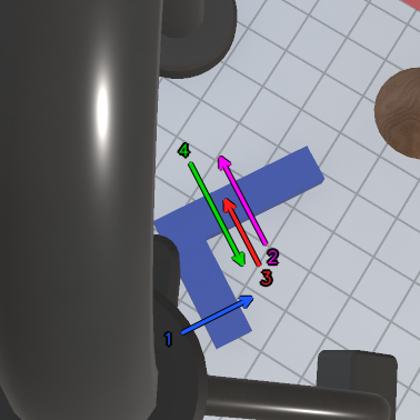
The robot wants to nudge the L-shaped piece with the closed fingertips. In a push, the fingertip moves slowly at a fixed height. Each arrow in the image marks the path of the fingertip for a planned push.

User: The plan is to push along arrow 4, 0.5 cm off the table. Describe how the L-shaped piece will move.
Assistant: It slides along with almost no turn.
